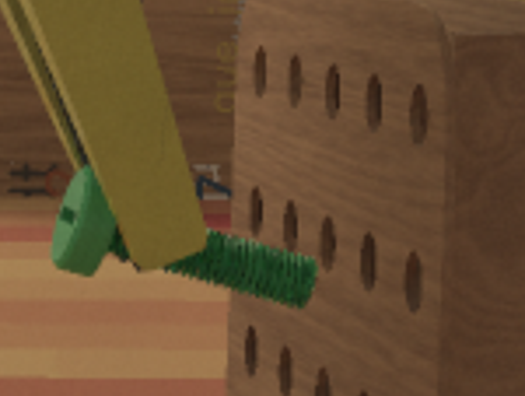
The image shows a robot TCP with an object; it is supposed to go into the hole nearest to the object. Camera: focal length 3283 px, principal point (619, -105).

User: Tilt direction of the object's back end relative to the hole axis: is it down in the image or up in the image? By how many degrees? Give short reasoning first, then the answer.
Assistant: Leading end at (308, 284)
30 mm back along its center line: (113, 228)
If it were straight, that would be at (103, 287)
The difference has a component of 58.4 px up in the image
At about 7.07 px/mm, that's 58.4 / 7.07 = 8.3 mm
Its back end leans asin(8.3 / 30) = 16° that way, so its leading end points down in the image
=> 16° up
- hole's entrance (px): (413, 282)
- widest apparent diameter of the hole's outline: 64 px
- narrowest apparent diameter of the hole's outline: 18 px
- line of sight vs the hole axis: 74°
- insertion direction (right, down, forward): [0.94, 0.03, 0.34]
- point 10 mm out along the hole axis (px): (347, 282)
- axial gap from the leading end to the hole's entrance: 15.8 mm
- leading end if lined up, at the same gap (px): (309, 283)
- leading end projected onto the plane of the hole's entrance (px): (412, 283)
